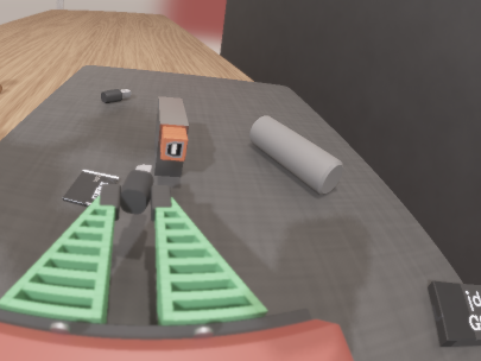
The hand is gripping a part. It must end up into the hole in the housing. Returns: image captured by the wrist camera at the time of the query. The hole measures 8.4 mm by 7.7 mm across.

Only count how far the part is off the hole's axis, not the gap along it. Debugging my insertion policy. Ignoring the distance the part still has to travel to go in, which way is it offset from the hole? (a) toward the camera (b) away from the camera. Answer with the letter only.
a
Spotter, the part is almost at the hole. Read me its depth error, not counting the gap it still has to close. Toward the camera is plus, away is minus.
+3.0 mm
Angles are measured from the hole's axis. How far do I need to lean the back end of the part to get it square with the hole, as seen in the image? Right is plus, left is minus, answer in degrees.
6°
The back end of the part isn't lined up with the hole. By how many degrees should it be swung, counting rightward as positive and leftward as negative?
+6°
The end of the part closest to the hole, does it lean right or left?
It leans right.
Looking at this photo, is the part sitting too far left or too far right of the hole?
It's sitting too far left.
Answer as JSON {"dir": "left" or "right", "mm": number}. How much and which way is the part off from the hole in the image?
{"dir": "left", "mm": 16.3}
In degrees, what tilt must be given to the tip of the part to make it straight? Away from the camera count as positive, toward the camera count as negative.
-10°
